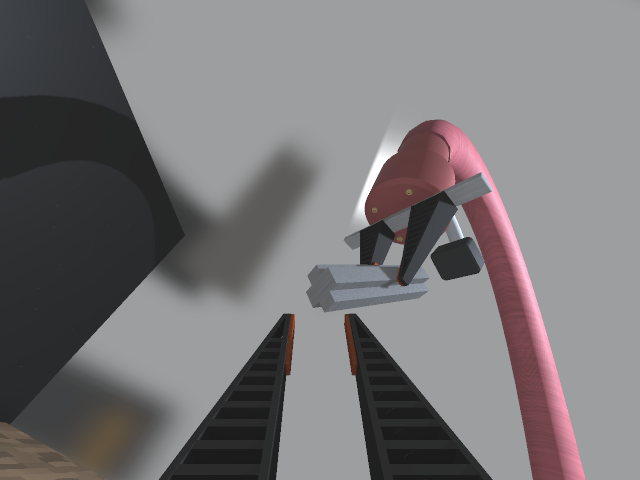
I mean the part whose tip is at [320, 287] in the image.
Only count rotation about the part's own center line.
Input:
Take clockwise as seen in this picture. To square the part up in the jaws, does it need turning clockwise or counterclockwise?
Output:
Clockwise
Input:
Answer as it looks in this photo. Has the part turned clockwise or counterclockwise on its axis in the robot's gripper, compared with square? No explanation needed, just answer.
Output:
Counterclockwise
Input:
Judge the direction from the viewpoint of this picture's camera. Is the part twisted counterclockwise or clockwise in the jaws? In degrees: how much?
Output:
22.7° counterclockwise
